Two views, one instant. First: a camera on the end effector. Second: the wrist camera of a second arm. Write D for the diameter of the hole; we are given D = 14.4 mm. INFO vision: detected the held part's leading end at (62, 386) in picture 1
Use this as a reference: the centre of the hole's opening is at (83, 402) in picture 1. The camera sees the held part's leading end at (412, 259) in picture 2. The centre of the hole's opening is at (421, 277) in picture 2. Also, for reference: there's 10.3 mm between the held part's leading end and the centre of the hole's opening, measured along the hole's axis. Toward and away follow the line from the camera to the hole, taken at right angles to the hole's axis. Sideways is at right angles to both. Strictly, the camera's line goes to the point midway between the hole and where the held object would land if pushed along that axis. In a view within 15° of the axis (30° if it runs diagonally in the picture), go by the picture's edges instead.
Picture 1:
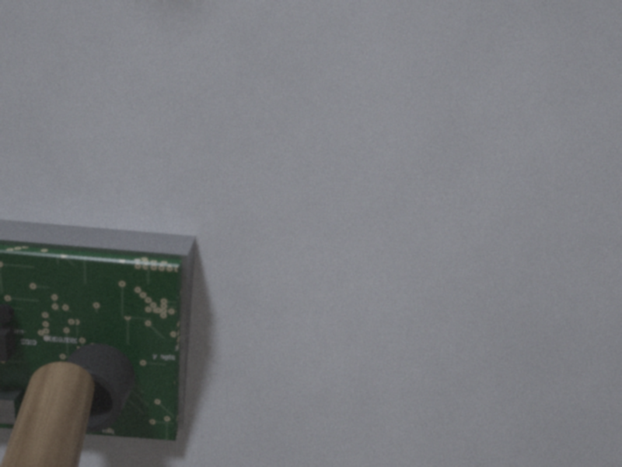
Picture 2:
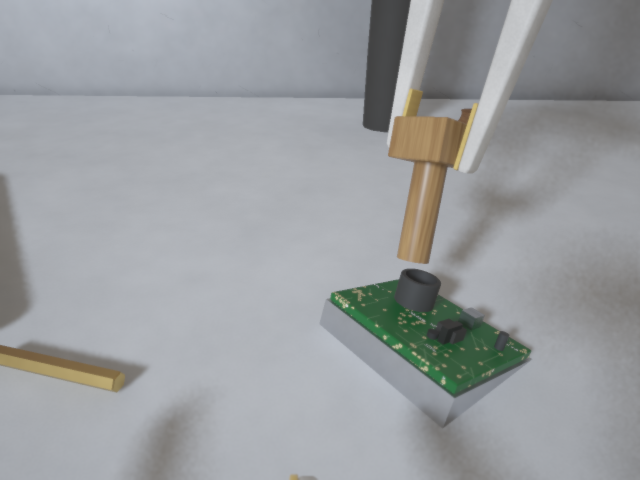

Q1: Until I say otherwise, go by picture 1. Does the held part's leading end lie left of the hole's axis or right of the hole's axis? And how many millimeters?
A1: 6.2 mm left
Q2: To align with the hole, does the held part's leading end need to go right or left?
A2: right
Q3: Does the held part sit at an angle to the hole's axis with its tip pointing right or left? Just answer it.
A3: left
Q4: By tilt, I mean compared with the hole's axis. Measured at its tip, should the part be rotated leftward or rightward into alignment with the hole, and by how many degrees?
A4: Rightward, 12°
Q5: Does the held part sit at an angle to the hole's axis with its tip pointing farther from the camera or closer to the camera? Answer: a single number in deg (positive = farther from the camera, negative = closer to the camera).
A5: 0
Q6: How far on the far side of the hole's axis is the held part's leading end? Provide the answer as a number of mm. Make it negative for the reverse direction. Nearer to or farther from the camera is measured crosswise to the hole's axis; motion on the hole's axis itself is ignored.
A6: -9.6
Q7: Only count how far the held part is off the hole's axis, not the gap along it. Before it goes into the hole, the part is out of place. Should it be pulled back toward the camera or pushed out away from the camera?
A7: Pushed out
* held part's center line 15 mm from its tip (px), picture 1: (48, 435)
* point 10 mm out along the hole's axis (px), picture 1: (68, 427)
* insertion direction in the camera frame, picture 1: [0.00, -0.33, 0.94]
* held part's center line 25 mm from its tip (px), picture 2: (423, 202)
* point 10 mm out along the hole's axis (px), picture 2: (427, 257)
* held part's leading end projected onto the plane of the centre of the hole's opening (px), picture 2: (406, 281)
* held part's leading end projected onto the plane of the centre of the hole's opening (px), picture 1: (78, 362)
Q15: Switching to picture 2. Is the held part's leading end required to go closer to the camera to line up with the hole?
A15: no
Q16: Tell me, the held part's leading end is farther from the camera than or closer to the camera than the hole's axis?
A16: closer
